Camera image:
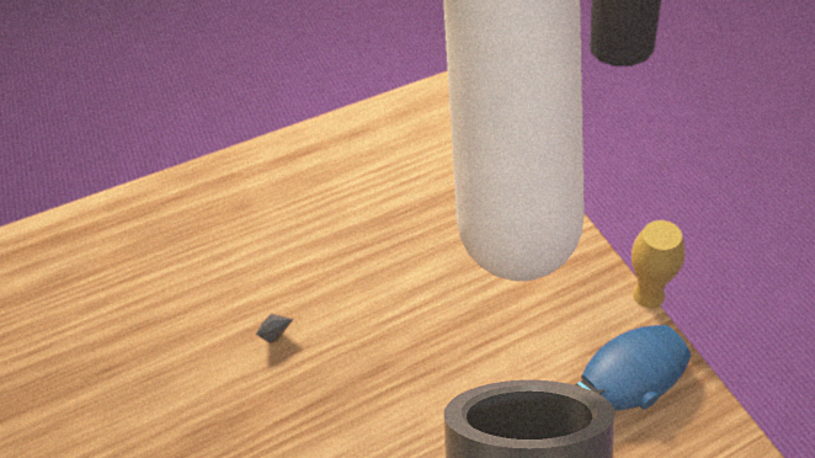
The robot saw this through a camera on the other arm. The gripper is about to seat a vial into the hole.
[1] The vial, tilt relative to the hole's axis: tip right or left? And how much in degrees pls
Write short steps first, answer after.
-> Tip at (522, 279)
50 mm back along its center line: (513, 34)
If it were straight, that would be at (522, 31)
The difference has a component of 9.1 px left
At about 5.01 px/mm, that's 9.1 / 5.01 = 1.8 mm
Its back end leans asin(1.8 / 50) = 2° that way, so its tip points right
Answer: Right, 2°
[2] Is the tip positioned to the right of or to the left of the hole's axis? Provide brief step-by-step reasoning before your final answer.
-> Tip at (522, 279), hole at (529, 409)
Gap along the axis ≈ 28.4 mm
Pushed straight in, it lands at (523, 401)
Its miss has a component of 6.1 px left
Scale that way ≈ 4.45 px/mm
Offset = 6.1 / 4.45 = 1.4 mm
Answer: Left
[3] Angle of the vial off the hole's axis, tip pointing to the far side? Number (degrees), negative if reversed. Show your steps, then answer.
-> Tip at (522, 279)
50 mm back along its center line: (513, 34)
If it were straight, that would be at (522, 31)
The difference has a component of 2.0 px to the far side
At about 0.93 px/mm, that's 2.0 / 0.93 = 2.2 mm
Its back end leans asin(2.2 / 50) = 3° that way, so its tip points to the near side
Answer: -3
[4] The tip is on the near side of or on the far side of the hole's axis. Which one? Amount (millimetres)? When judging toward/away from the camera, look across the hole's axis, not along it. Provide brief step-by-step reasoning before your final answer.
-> Tip at (522, 279), hole at (529, 409)
Gap along the axis ≈ 28.4 mm
Pushed straight in, it lands at (523, 401)
Its miss has a component of 8.0 px to the far side
Scale that way ≈ 1.74 px/mm
Offset = 8.0 / 1.74 = 4.6 mm
Answer: Far side, 4.6 mm
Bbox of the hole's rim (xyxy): [466, 387, 592, 436]
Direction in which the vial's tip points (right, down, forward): [0.04, 0.98, 0.20]
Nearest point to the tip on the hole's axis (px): (529, 283)
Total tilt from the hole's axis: 3°
